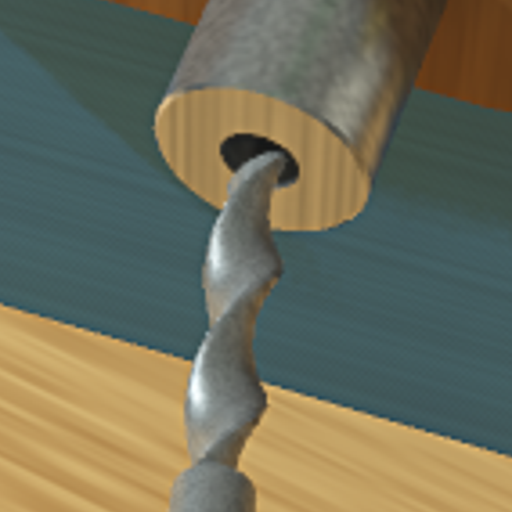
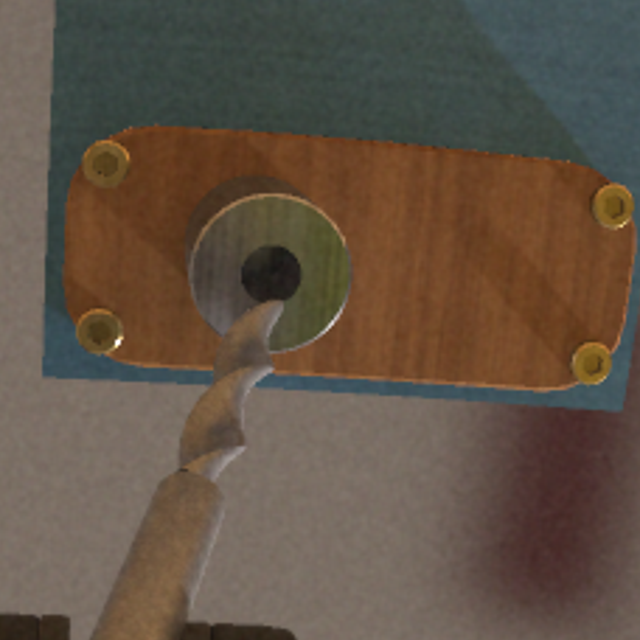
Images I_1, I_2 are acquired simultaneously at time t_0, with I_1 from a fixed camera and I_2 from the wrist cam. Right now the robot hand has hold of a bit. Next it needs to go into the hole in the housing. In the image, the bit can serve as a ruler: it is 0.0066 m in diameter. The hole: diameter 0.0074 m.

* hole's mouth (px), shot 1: [259, 161]
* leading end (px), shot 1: [256, 174]
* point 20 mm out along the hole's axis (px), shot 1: [181, 340]
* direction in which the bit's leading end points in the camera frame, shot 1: [0.06, -0.61, 0.79]
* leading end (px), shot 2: [262, 316]
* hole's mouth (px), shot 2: [271, 274]
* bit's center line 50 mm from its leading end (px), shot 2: [160, 575]
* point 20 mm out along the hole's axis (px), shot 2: [290, 308]
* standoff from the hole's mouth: 0.45 cm
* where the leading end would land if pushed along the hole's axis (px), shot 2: [259, 309]
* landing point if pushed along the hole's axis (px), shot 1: [273, 135]
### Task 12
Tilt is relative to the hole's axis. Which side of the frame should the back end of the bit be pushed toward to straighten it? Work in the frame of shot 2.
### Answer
Right
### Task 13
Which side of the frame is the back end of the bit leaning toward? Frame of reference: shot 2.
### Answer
Left
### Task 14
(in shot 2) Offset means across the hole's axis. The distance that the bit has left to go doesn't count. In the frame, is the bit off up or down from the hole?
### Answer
down
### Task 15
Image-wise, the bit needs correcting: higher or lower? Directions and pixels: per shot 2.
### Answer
Higher
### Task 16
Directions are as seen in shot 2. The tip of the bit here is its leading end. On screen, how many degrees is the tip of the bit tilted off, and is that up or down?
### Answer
14°, up
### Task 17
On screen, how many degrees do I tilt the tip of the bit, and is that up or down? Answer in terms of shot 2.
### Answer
14°, down
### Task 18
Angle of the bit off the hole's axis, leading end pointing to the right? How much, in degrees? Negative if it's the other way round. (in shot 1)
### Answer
-10
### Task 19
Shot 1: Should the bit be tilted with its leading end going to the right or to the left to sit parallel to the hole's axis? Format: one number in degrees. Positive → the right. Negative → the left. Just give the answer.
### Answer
10
